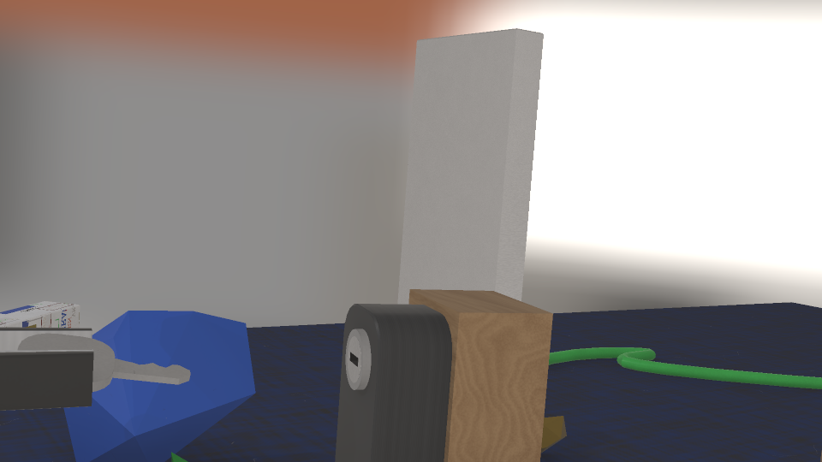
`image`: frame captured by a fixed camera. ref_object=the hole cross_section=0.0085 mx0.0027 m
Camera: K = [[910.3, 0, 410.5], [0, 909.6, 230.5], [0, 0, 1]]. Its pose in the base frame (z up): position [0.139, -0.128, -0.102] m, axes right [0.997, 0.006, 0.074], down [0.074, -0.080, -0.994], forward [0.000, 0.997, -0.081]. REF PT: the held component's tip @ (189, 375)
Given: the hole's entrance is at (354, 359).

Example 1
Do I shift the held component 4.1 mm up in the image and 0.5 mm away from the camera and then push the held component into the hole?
Not yet. Tilt the held component's back end 7° down in the image, pivoting on its leading end. Turn it 17° counterclockwise, as seen from its back end. Then make that move, and push it straight in.
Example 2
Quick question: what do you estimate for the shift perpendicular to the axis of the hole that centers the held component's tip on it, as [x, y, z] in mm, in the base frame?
[-0.5, 1.4, 3.8]
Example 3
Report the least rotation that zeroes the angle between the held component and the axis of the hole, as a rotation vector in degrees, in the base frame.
[2, -6, 2]
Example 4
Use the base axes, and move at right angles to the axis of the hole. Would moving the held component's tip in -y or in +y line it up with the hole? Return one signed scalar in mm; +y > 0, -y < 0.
1.4
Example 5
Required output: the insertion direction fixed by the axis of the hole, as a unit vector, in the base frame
[0.94, 0.35, 0.00]
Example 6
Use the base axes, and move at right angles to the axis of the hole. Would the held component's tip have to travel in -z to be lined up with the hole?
No
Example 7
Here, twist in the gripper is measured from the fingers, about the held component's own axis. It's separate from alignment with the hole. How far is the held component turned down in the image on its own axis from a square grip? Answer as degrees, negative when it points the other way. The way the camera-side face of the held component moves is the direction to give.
17
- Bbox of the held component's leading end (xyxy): [188, 370, 190, 380]
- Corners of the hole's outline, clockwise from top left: (350, 351), (358, 358), (357, 367), (349, 360)
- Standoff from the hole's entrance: 47.5 mm
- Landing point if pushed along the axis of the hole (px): (354, 373)
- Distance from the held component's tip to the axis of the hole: 4.1 mm
